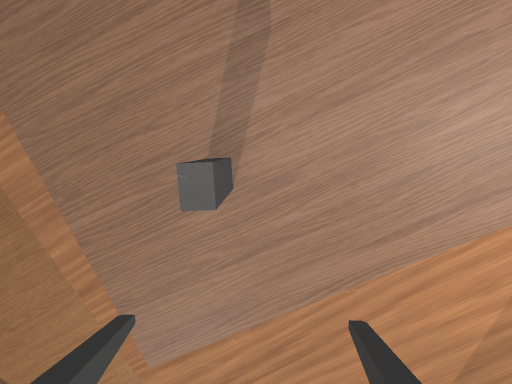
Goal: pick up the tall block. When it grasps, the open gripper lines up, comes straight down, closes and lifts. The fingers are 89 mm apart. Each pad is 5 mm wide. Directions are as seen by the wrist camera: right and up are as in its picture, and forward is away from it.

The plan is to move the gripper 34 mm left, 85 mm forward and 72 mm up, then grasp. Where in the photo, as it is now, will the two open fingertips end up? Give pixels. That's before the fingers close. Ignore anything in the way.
(141, 166) and (261, 167)

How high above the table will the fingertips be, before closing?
52 mm

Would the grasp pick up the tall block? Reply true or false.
true

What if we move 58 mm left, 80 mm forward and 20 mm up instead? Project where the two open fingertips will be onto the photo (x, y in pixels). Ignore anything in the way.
(104, 238) and (227, 239)

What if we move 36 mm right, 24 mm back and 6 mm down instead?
(212, 371) and (488, 380)

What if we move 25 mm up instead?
(135, 260) and (348, 264)

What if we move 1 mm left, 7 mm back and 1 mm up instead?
(124, 324) and (350, 330)
